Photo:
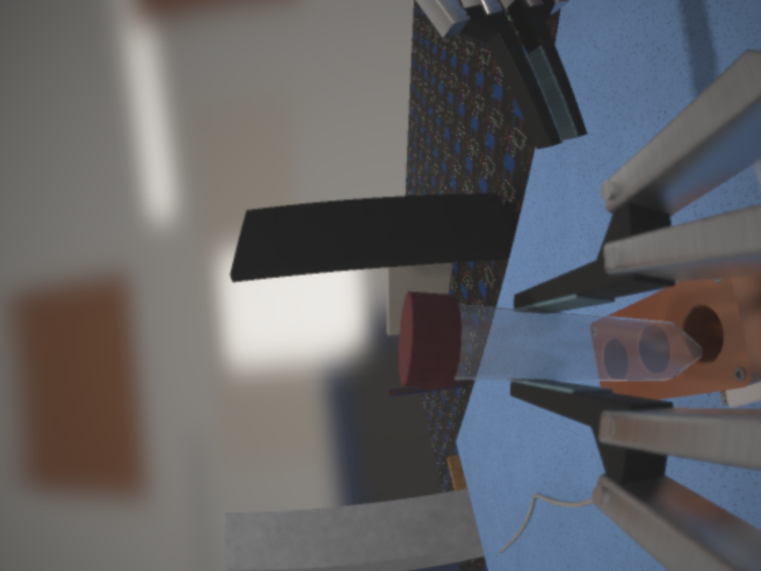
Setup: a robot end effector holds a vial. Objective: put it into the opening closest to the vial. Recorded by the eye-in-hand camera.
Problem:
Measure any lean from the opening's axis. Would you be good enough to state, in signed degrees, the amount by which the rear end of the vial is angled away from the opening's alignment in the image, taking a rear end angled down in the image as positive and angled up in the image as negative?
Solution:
-9°
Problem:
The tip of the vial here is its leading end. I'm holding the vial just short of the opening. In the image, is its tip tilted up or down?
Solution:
Down
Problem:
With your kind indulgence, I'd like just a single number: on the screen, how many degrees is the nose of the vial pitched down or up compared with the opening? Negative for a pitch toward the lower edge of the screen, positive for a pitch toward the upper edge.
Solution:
-9°
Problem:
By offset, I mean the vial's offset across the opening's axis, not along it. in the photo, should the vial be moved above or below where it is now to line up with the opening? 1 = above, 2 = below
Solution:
1
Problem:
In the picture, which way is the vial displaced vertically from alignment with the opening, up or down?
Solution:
Down
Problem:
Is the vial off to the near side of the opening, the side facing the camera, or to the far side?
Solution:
far
